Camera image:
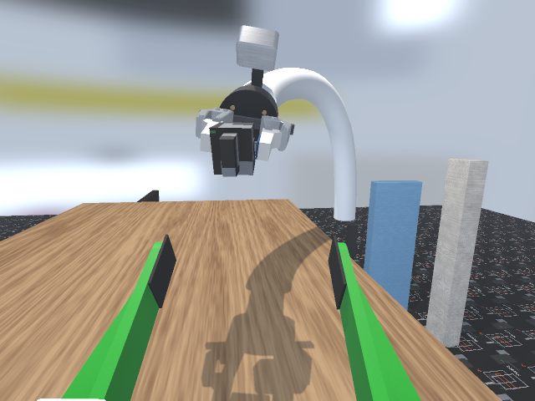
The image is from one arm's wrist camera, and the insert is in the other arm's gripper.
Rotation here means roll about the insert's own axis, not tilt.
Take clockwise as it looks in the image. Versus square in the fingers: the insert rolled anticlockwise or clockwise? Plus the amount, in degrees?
9° anticlockwise
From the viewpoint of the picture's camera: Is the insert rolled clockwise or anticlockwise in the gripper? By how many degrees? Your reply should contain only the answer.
9° anticlockwise
